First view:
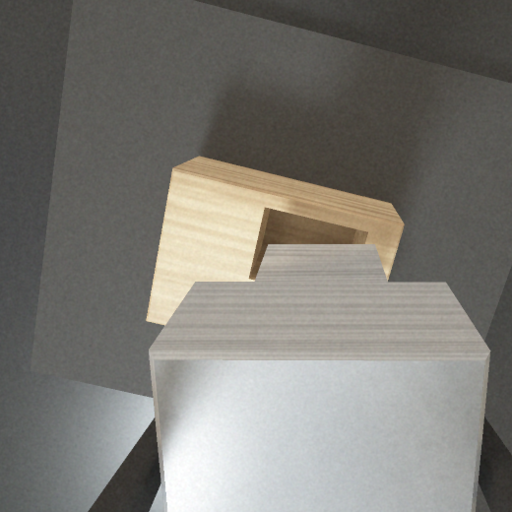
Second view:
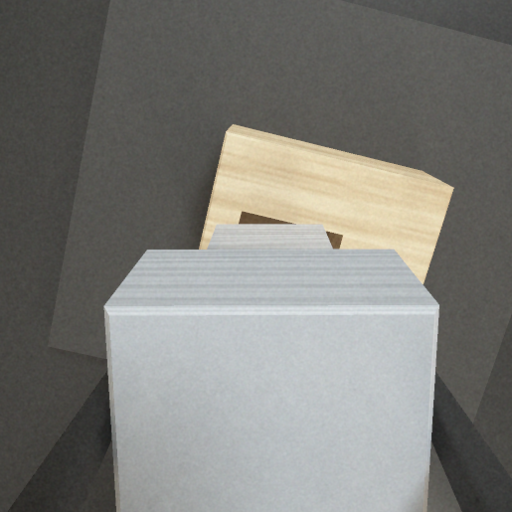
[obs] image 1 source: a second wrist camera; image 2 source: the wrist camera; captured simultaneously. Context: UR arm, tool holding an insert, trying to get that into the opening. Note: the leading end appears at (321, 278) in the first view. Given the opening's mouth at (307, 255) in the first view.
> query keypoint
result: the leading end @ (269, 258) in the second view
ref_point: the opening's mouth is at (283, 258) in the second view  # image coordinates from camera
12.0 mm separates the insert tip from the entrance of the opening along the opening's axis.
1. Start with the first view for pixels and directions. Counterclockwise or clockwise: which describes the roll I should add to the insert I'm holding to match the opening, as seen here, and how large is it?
Clockwise, 14°.
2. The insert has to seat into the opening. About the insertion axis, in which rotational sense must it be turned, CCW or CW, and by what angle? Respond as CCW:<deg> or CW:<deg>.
CW:14
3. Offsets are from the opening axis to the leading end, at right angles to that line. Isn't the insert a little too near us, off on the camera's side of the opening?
No
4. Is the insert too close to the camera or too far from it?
Too far
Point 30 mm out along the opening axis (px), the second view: (286, 291)
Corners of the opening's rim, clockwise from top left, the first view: (264, 207), (368, 232), (348, 302), (248, 278)
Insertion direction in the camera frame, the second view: [-0.01, -0.18, 0.98]
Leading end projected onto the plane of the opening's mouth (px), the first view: (321, 266)
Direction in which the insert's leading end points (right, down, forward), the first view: [0.01, -0.26, 0.97]
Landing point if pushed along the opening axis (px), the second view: (269, 247)
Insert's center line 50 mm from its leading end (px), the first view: (320, 353)
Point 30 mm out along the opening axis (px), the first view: (304, 286)
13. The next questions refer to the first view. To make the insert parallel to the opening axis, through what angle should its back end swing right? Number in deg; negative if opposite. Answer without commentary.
0
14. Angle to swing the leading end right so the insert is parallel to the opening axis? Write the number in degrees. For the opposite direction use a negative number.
0
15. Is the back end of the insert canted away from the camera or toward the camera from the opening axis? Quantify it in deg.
Away, 1°
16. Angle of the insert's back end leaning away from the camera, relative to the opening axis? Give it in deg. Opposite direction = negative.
+1
